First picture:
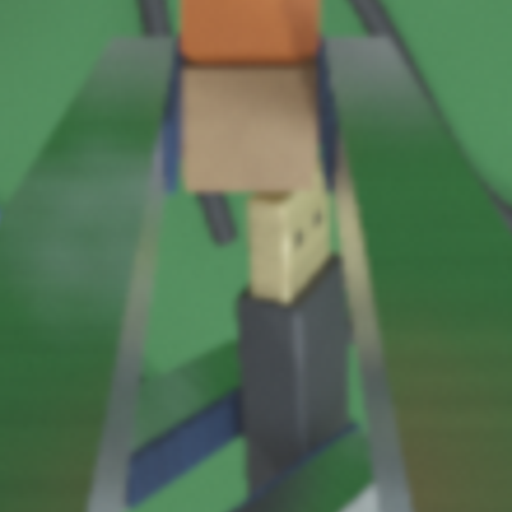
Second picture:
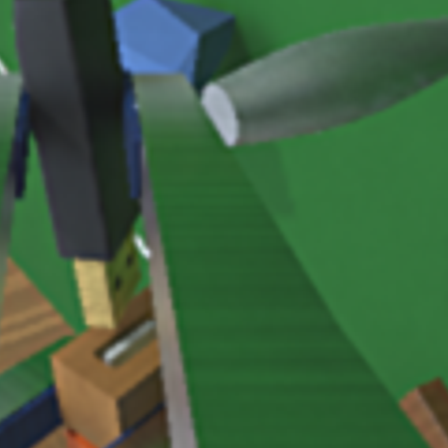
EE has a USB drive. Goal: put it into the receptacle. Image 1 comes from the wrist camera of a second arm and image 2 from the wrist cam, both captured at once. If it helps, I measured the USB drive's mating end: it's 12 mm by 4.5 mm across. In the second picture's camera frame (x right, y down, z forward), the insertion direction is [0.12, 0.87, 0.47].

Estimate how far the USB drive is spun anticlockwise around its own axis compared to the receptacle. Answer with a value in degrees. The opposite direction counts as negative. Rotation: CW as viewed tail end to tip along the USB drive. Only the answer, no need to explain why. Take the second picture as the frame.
+26
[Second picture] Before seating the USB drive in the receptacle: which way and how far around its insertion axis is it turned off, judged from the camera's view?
counterclockwise 26°
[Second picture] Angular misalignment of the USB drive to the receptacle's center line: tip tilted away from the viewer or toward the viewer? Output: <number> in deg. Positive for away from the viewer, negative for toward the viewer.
-2
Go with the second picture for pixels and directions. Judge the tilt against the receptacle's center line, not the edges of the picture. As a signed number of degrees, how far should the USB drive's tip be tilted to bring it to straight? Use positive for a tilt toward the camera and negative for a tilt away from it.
-2°
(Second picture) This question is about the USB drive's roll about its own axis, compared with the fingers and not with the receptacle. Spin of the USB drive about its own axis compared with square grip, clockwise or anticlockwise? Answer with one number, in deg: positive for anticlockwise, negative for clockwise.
-22
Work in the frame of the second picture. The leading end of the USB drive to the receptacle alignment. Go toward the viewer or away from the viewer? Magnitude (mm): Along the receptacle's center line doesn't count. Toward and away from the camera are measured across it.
3.8 mm toward
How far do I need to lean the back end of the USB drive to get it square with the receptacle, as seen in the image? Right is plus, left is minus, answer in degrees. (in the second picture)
2°
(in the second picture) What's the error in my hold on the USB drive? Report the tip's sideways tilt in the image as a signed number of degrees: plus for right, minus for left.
2°
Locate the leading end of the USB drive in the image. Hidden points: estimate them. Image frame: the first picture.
[287, 179]
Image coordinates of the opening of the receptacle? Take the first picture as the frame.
[250, 149]
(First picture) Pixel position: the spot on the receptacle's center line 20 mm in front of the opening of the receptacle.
[250, 309]
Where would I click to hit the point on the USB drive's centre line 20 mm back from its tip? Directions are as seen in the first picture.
[294, 335]
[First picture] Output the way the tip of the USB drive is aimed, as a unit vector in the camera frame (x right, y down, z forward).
[-0.05, -0.95, -0.32]
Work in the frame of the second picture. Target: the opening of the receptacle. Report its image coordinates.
[134, 337]
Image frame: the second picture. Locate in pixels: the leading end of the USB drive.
[115, 301]
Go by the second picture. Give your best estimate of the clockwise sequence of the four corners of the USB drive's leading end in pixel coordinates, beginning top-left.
[114, 275], [142, 278], [115, 330], [86, 326]
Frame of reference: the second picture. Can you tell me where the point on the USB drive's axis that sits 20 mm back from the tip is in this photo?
[94, 184]
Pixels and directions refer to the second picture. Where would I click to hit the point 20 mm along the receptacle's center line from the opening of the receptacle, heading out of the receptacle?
[119, 223]
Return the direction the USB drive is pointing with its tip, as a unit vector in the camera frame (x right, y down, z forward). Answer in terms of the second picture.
[0.16, 0.88, 0.44]
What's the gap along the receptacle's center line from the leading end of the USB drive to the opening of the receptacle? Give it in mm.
3.9 mm
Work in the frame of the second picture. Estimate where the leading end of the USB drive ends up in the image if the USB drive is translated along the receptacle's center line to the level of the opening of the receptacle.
[118, 322]
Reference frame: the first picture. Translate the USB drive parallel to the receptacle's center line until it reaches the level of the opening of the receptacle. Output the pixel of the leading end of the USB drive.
[288, 147]
